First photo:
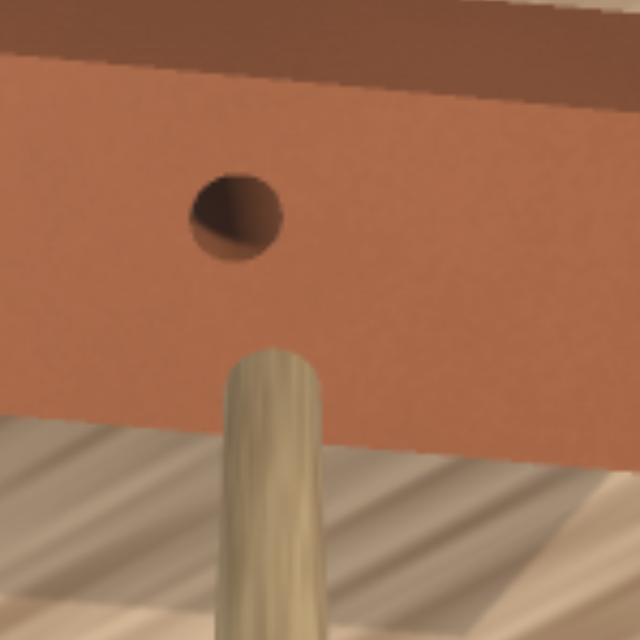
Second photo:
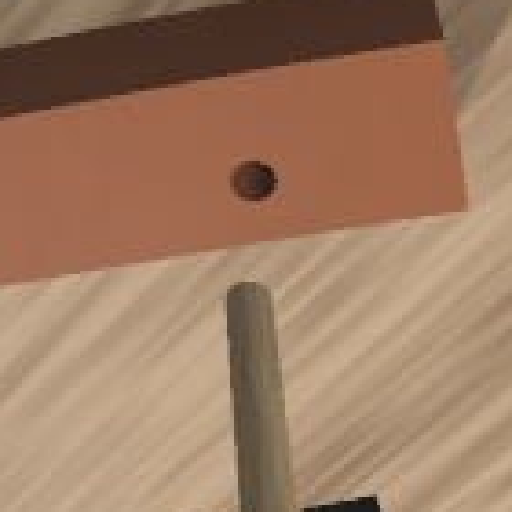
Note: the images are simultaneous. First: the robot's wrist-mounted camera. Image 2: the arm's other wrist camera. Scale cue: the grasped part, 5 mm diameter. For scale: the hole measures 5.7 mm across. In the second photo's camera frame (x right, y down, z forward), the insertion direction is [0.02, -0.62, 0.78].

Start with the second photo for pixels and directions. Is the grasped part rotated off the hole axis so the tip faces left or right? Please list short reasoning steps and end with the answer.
Tip at (248, 299)
30 mm back along its center line: (265, 478)
If it were straight, that would be at (242, 491)
The difference has a component of 22.3 px right
At about 11.12 px/mm, that's 22.3 / 11.12 = 2.0 mm
Its tail end leans asin(2.0 / 30) = 4° that way, so its tip points left
Final answer: Left
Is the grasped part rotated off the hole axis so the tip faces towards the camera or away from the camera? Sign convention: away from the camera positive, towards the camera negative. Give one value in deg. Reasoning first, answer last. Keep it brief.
Tip at (248, 299)
30 mm back along its center line: (265, 478)
If it were straight, that would be at (242, 491)
The difference has a component of 13.0 px towards the camera
At about 8.19 px/mm, that's 13.0 / 8.19 = 1.6 mm
Its tail end leans asin(1.6 / 30) = 3° that way, so its tip points away from the camera
Final answer: 3
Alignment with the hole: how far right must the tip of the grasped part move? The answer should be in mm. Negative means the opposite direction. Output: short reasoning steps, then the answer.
Tip at (248, 299), hole at (253, 181)
Gap along the axis ≈ 24.6 mm
Pushed straight in, it lands at (251, 181)
Its miss has a component of 1.7 px left
Scale that way ≈ 8.3 px/mm
Offset = 1.7 / 8.3 = 0.2 mm
Final answer: 0.2
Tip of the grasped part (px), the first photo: (272, 389)
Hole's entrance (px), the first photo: (236, 218)
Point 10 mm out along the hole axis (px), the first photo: (248, 282)
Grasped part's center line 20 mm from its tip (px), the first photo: (271, 584)
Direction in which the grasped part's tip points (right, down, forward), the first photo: [0.11, -0.50, 0.86]
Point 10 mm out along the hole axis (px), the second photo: (252, 225)
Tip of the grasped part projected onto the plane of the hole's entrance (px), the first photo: (239, 218)
